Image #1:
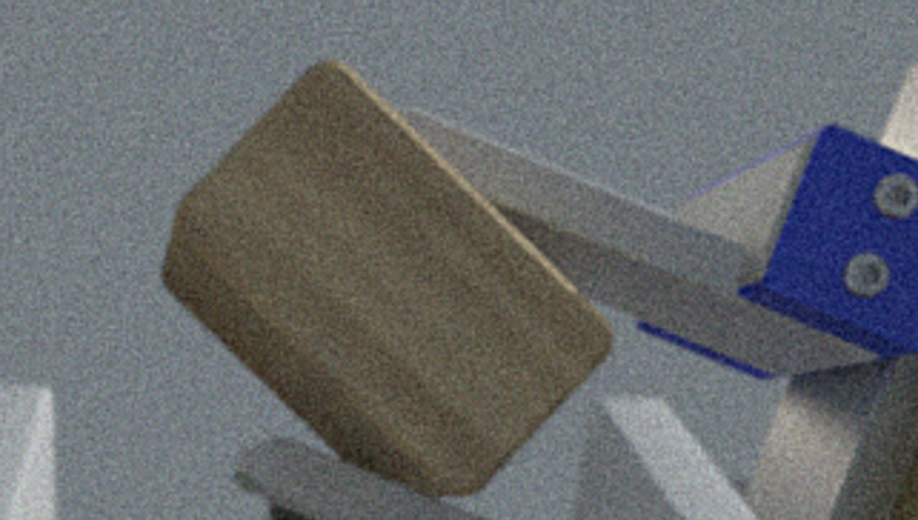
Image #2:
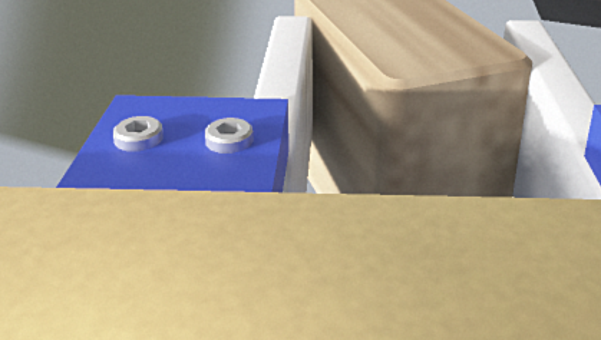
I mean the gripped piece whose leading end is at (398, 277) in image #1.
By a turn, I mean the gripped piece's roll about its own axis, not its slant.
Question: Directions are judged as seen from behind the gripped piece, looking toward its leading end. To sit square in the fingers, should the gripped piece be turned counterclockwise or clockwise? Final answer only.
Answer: Clockwise

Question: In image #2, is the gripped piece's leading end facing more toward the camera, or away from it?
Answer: Away

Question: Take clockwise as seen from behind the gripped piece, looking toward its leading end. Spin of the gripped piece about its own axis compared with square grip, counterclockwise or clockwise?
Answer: Counterclockwise
